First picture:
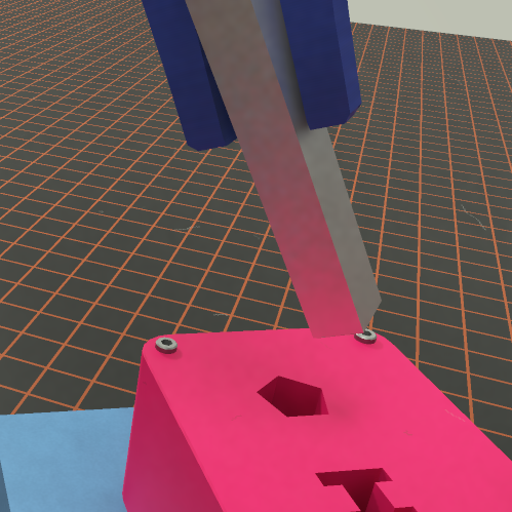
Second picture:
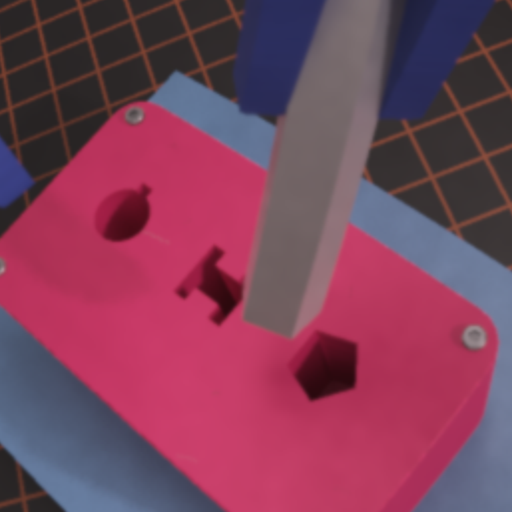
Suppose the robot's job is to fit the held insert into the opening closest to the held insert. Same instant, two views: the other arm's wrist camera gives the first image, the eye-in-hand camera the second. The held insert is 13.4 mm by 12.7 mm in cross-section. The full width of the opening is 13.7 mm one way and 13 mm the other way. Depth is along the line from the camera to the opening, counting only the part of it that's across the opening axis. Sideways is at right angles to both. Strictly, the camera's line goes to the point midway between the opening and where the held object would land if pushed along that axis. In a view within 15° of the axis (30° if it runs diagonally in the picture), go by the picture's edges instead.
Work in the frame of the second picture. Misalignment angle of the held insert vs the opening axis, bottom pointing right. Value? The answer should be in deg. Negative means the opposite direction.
-26

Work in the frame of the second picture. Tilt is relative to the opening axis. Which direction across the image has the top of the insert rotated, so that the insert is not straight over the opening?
Right

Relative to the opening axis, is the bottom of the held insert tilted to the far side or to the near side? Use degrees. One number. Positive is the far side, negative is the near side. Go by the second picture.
-14

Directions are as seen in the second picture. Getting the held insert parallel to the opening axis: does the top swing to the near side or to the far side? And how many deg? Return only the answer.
14° to the near side

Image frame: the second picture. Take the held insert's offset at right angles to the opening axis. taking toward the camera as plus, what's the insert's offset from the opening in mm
-4.1 mm

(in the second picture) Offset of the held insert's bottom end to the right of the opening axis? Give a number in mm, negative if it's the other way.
-4.1
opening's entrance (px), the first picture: (294, 397)
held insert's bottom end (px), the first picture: (341, 317)
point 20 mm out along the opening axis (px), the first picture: (316, 307)
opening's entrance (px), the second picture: (325, 365)
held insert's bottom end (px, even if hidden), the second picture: (277, 309)
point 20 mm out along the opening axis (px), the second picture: (311, 325)
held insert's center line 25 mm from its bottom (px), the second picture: (308, 187)
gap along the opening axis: 21.4 mm
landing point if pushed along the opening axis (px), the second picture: (296, 354)
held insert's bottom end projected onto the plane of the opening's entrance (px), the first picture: (315, 414)

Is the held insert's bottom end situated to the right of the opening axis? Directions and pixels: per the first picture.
yes

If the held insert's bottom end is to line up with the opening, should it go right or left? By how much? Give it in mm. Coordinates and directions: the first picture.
4.4 mm left
